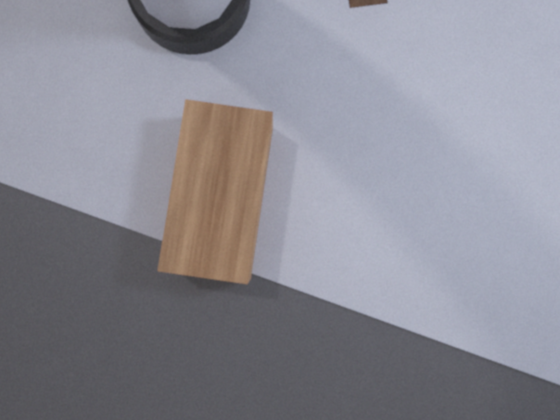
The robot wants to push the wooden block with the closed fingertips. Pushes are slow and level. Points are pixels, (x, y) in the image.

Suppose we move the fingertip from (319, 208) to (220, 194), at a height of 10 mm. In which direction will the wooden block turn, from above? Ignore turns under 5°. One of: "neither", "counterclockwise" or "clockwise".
neither

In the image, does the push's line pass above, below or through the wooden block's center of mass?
Through it
